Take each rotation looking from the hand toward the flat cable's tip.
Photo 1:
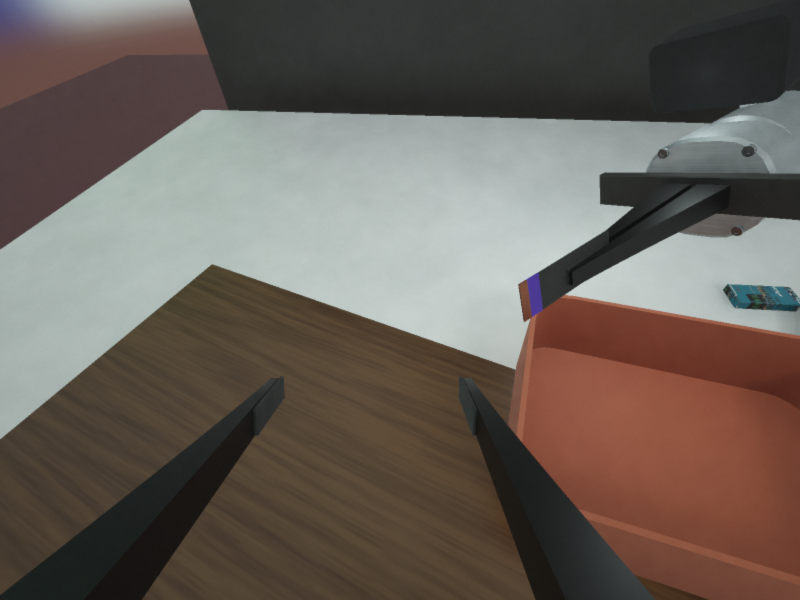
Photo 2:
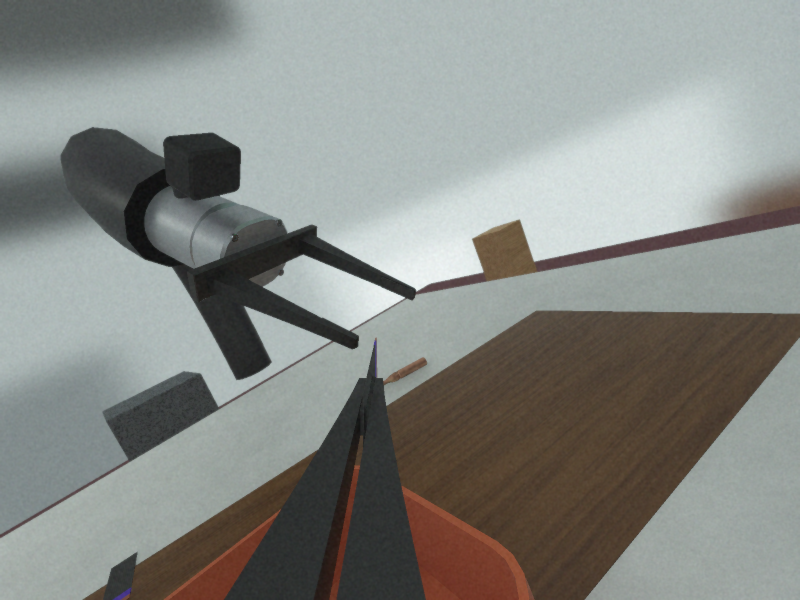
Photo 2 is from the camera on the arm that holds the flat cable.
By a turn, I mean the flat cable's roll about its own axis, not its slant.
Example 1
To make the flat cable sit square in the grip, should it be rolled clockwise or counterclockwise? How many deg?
0 degrees
